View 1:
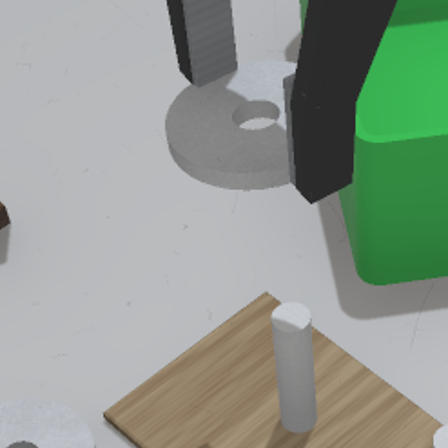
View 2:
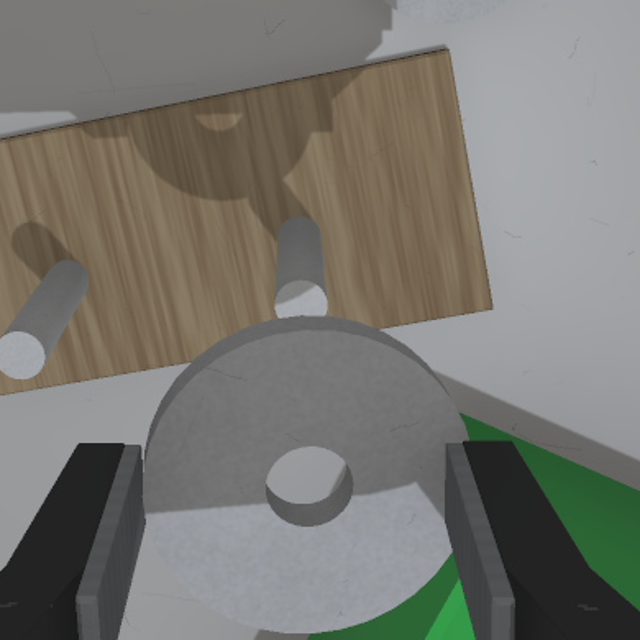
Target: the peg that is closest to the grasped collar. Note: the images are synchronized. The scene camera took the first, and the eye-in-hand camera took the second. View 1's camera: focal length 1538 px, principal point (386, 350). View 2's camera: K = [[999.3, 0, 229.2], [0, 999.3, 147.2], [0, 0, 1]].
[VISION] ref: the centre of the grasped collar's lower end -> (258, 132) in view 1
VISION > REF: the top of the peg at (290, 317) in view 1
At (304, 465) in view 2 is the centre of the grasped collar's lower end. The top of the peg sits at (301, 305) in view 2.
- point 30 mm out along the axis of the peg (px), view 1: (283, 229)
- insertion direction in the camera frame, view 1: [0.00, 0.63, 0.78]
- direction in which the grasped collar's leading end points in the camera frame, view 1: [0.07, 0.69, 0.72]
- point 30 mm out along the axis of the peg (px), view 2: (303, 380)
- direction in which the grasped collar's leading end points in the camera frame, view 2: [-0.05, -0.20, 0.98]
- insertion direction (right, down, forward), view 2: [0.06, -0.21, 0.98]
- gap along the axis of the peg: 61.2 mm
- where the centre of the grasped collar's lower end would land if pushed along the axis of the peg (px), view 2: (299, 283)
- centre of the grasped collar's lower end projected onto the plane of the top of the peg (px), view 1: (276, 325)
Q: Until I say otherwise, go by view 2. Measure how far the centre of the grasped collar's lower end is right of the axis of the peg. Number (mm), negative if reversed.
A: -0.1
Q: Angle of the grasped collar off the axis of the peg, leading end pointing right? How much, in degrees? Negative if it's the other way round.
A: -6
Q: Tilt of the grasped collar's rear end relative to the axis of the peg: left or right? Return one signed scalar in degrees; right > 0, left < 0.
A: 6
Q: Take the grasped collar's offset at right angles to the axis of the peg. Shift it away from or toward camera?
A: Away
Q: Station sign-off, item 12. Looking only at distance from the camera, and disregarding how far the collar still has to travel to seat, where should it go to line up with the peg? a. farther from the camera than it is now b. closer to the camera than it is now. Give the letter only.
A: a
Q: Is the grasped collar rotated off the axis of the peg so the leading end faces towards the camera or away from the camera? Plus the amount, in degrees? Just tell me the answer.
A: 0°
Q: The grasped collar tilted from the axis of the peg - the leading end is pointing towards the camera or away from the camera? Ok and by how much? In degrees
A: 0°
